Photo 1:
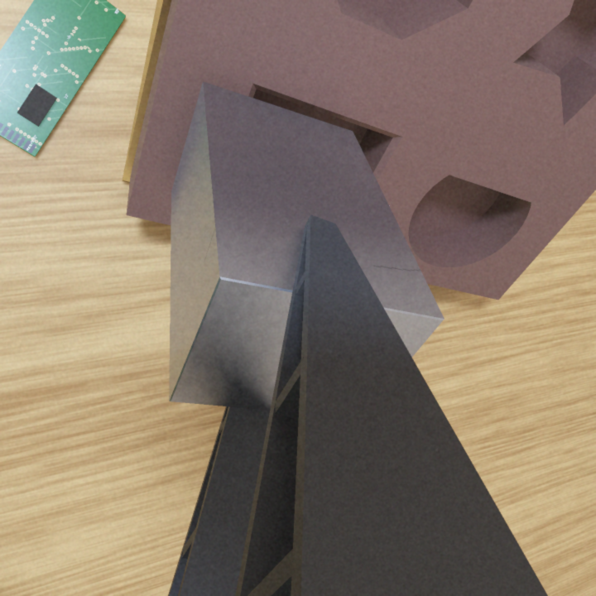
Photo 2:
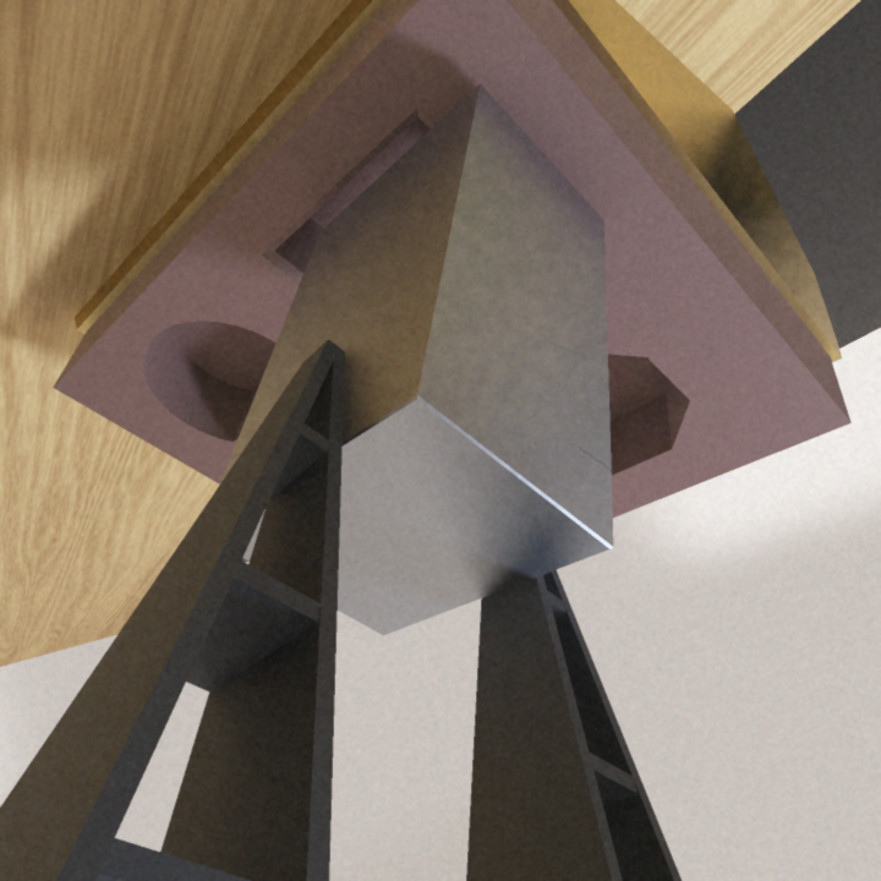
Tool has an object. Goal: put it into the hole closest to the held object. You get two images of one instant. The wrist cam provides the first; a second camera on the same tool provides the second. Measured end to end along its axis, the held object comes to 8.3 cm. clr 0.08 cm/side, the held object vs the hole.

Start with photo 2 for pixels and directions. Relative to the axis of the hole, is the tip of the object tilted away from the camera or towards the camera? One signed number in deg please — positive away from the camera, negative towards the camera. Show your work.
If it were straight, the object would be seen about 34° from end-on
It's seen about 33° from end-on
Its rear end leans 34 - 33 = 1° towards the camera, so its tip points away from the camera
=> 1
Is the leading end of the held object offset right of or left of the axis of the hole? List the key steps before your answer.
Tip at (457, 225), hole at (403, 251)
Gap along the axis ≈ 5.2 mm
Pushed straight in, it lands at (460, 211)
Its miss has a component of 47.9 px right
Scale that way ≈ 4.4 px/mm
Offset = 47.9 / 4.4 = 10.9 mm
=> Right
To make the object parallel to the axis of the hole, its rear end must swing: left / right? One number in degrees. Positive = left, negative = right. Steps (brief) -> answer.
Tip at (457, 225)
50 mm back along its center line: (426, 386)
If it were straight, that would be at (431, 390)
The difference has a component of 5.7 px left
At about 5.72 px/mm, that's 5.7 / 5.72 = 1.0 mm
Its rear end leans asin(1.0 / 50) = 1° that way, so its tip points right
=> -1
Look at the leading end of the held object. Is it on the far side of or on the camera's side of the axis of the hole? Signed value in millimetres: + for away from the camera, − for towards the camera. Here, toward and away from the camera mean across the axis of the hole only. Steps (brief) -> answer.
Photo 2: tip at (457, 225), hole at (403, 251)
Photo 1: tip at (260, 161), hole at (305, 169)
Let g be the gap along the axis, d the offset away from photo 2's camera, and s the offset to the right in photo 2
s ≈ 10.9 mm
In photo 2 it looks -8.3 mm out along the axis: 0.6 g + 0.8 d - 0.04 s = -8.3
In photo 1 it looks -12.7 mm across the axis (right is positive): 0.99 d + 0.1 s = -12.7
Solving: g = 5.5 mm, d = -13.9 mm
=> -13.9
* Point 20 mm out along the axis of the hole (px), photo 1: (316, 201)
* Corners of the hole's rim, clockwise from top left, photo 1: (256, 91), (394, 140), (343, 231), (217, 198)
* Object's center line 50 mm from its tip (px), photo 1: (282, 262)
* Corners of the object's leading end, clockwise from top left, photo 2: (320, 230), (480, 82), (604, 219), (440, 332)
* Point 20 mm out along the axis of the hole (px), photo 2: (390, 307)
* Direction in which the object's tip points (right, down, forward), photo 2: [0.12, -0.75, 0.65]
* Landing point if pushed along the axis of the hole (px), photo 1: (258, 153)
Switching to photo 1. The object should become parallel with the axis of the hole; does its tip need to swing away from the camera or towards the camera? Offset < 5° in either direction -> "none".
none
